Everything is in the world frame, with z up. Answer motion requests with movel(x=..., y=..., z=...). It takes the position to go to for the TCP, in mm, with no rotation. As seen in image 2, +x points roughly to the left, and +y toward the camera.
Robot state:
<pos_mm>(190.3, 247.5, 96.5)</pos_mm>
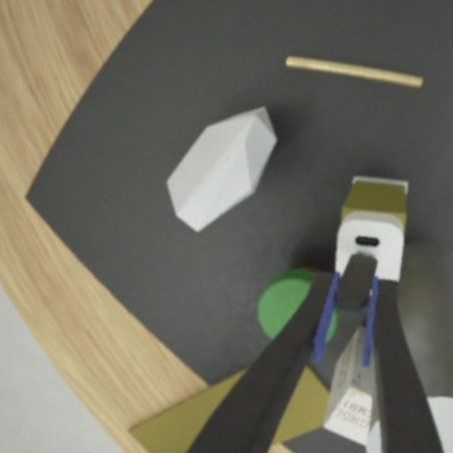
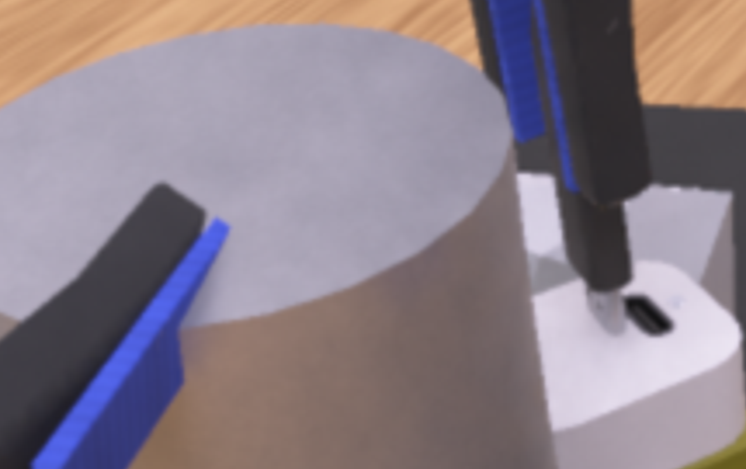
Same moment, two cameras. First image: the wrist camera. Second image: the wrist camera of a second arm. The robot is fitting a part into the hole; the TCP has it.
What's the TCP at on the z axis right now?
96.5 mm
